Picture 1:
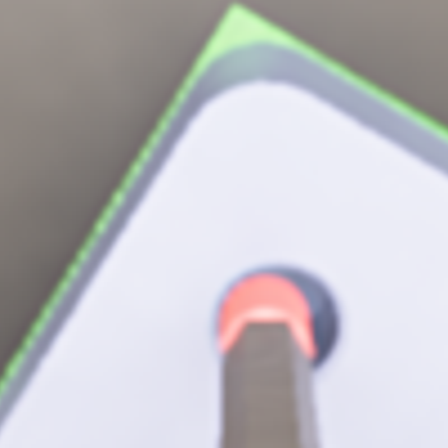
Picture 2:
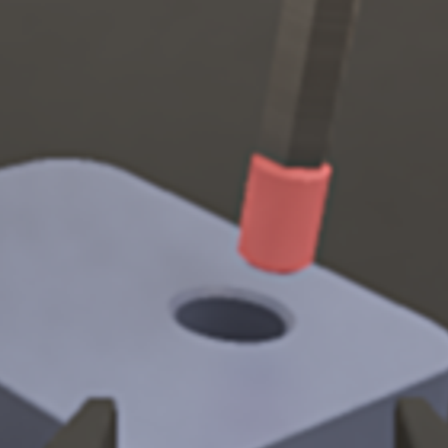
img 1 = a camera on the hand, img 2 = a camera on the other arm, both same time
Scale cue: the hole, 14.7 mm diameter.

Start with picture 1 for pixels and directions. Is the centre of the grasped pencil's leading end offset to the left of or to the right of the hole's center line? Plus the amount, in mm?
1.7 mm left

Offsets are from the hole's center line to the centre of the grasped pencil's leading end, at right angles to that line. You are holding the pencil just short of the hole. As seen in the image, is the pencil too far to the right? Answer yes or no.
No

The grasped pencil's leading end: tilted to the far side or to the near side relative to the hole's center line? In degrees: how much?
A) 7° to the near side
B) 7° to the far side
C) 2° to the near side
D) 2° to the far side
D

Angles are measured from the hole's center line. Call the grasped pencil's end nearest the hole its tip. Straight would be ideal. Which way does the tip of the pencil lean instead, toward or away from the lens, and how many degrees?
Away from the lens, 2°

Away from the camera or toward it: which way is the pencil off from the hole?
toward

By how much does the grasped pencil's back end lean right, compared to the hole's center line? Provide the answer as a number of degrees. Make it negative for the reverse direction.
0
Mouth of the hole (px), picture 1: [279, 328]
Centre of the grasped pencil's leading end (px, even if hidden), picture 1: [264, 316]
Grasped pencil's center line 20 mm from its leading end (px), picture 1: [266, 372]
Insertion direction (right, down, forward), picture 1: [0.01, -0.23, 0.97]
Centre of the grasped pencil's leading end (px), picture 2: [273, 261]
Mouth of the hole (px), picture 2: [231, 314]
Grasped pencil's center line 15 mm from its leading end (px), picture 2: [293, 152]
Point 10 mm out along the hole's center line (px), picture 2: [241, 243]
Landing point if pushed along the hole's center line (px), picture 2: [265, 314]
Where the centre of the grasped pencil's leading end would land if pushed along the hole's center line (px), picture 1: [263, 295]

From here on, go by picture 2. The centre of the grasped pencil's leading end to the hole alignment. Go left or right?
Left

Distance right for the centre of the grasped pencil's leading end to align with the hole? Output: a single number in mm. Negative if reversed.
-4.3
